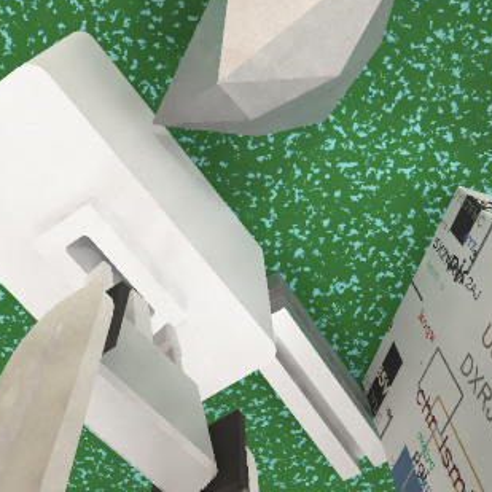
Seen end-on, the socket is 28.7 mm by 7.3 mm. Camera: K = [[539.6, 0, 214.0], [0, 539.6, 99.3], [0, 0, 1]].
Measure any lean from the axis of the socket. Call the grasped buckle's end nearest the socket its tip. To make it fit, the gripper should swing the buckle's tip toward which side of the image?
Right

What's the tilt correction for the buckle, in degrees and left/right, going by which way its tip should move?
8° right

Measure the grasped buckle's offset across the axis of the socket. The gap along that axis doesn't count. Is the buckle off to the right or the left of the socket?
It's off to the right.

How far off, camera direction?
4.3 mm too close to the camera.

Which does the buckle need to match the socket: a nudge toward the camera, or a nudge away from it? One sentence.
It needs a nudge away from the camera.

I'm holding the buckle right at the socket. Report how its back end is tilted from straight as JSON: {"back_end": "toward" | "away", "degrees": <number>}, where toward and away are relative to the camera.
{"back_end": "toward", "degrees": 11}

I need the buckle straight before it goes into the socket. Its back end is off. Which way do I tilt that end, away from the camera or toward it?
Away from the camera.

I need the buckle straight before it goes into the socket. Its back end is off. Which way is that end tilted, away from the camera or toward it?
Toward the camera.

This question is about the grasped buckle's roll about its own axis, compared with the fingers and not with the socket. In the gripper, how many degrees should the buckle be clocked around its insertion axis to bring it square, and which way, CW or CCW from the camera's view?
4° CW

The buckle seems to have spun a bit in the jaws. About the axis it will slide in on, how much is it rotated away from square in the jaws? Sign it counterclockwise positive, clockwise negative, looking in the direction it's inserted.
4°

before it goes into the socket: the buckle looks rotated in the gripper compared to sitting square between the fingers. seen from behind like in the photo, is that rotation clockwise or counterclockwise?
counterclockwise

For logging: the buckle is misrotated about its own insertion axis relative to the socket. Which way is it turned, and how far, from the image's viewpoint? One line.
counterclockwise 4 degrees
